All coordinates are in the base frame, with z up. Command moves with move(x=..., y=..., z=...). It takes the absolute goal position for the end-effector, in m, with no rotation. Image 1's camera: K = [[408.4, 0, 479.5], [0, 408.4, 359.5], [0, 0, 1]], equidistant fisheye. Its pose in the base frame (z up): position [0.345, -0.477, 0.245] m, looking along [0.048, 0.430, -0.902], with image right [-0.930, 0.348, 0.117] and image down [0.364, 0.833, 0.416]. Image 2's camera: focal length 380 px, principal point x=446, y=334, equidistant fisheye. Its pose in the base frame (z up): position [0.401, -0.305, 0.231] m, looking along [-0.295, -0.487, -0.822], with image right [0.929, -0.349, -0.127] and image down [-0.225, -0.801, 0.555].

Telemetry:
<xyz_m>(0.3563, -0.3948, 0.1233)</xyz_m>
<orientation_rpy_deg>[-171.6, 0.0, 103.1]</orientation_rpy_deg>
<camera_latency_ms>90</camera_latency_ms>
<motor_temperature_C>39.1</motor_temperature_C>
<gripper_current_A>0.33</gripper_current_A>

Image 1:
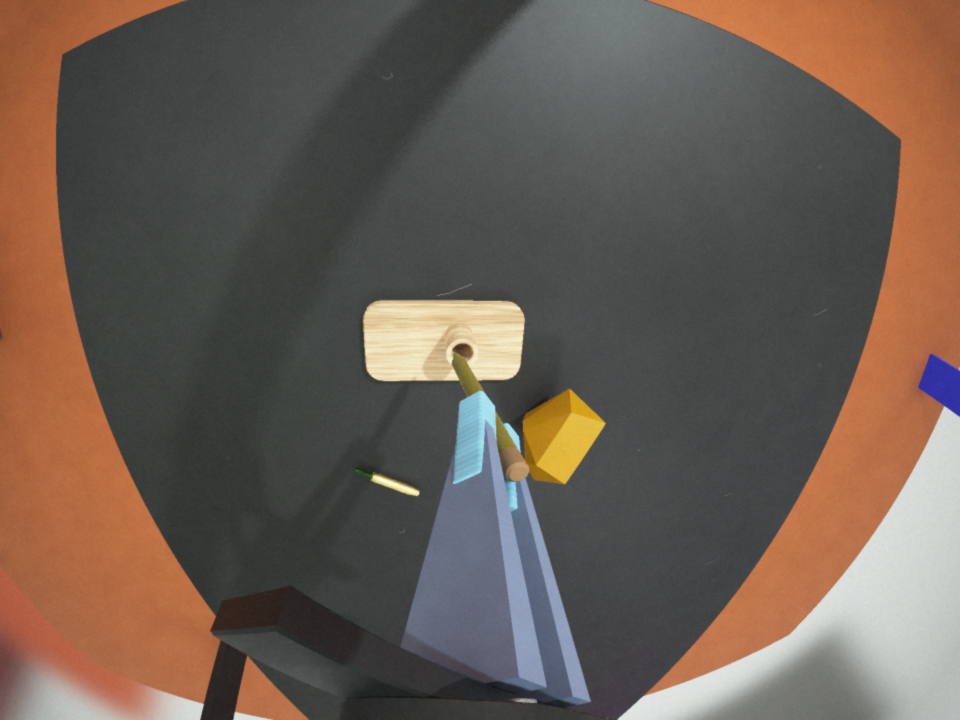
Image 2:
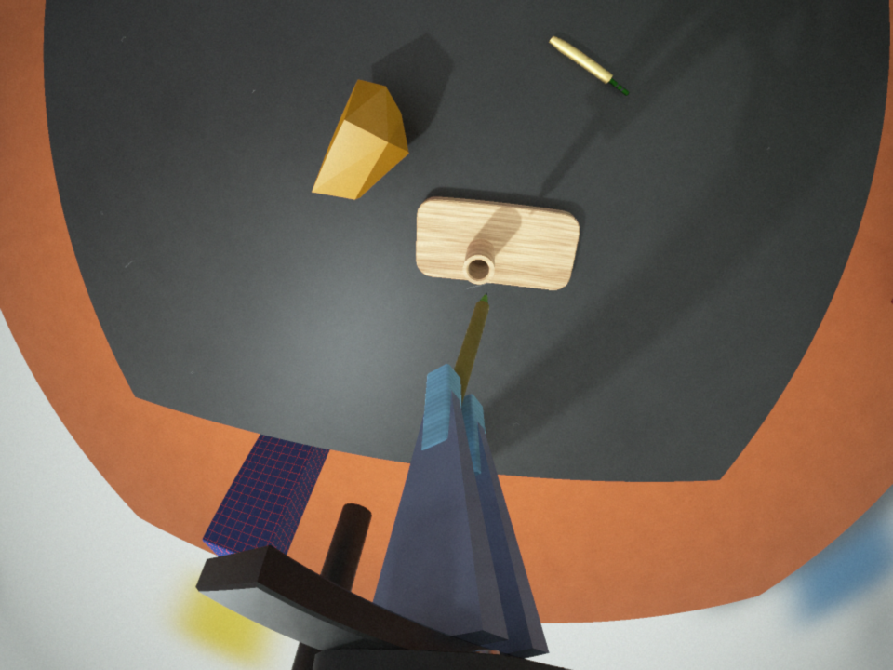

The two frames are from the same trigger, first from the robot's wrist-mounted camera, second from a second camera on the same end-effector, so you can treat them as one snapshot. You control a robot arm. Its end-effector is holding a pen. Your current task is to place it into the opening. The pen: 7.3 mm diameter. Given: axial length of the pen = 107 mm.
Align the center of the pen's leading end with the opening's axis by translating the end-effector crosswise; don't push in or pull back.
move(x=0.3537, y=-0.3866, z=0.1233)

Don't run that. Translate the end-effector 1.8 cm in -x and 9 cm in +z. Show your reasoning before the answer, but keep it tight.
Now at (0.3563, -0.3948, 0.1233)
Move by (-0.0180, 0.0000, 0.0900)
x: 0.3563 - 0.0180 = 0.3383
y: -0.3948 + 0.0000 = -0.3948
z: 0.1233 + 0.0900 = 0.2133
=> move(x=0.3383, y=-0.3948, z=0.2133)
